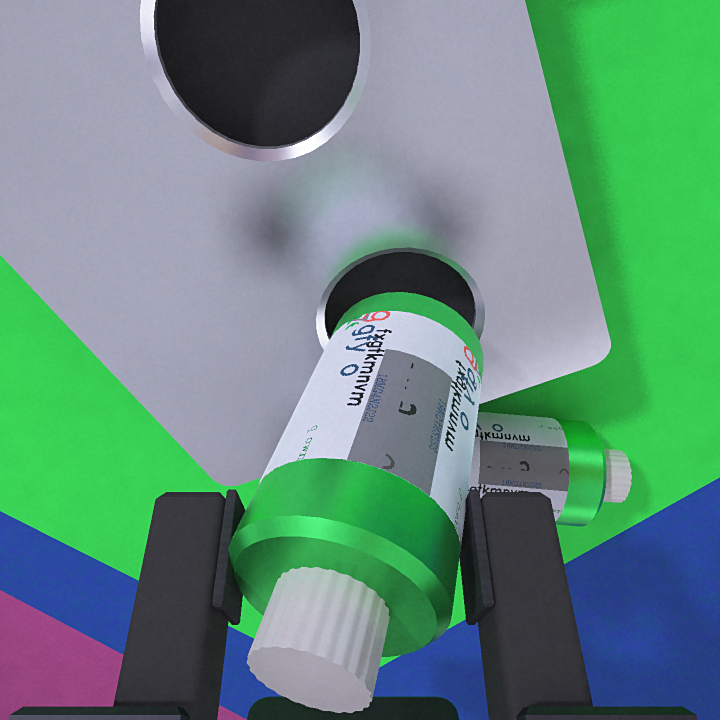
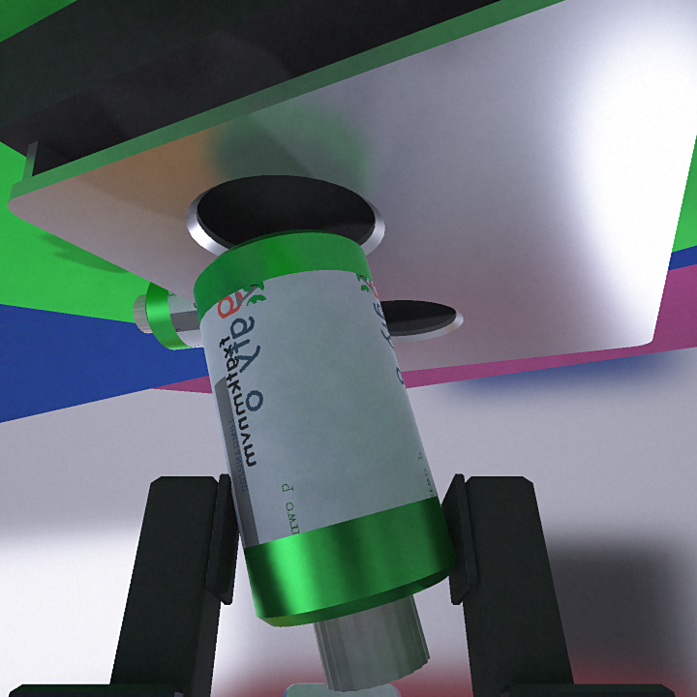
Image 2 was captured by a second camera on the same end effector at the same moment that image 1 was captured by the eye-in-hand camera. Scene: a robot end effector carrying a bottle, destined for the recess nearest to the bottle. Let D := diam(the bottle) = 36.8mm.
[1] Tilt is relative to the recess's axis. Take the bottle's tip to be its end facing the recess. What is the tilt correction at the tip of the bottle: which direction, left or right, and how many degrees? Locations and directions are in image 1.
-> Left, 15°
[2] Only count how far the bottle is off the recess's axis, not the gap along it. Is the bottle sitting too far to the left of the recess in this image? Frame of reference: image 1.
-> No
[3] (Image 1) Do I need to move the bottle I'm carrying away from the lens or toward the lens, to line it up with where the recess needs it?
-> I need to move it toward the lens.
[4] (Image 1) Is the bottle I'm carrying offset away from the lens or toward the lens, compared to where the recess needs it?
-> It's offset away from the lens.
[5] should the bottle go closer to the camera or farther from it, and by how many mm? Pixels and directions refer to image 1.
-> closer to the camera, 1.7 mm
